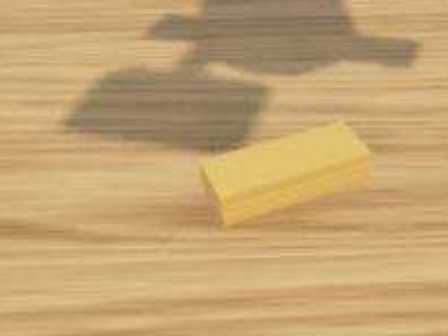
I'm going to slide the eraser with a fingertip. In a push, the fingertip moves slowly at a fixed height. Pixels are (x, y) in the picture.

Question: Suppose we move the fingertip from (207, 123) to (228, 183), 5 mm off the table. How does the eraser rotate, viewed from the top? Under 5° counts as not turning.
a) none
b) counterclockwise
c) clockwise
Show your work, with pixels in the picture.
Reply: In the picture, it goes mostly down.
The center of mass is at (287, 170).
The push's line passes left of the center of mass.
Pushing down, left of the center of mass, turns it counterclockwise.
Answer: b
